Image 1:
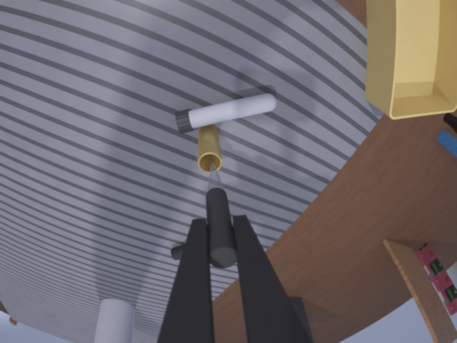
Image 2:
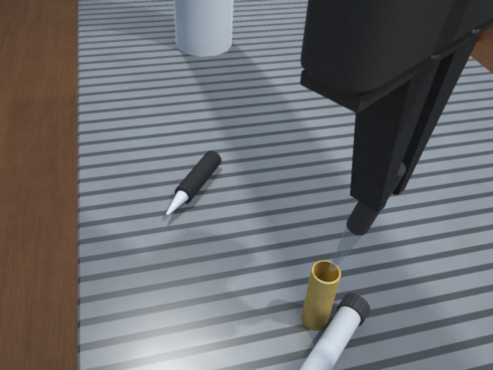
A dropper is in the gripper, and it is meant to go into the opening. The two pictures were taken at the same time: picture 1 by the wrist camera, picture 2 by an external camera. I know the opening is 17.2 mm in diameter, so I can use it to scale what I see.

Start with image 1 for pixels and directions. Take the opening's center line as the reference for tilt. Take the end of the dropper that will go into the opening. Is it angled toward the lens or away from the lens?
Away from the lens

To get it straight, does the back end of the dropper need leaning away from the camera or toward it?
Away from the camera

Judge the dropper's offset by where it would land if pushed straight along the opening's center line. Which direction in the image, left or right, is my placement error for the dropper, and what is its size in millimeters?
Right, 2 mm

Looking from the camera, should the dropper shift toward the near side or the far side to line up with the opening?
Far side

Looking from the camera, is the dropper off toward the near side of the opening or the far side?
Near side
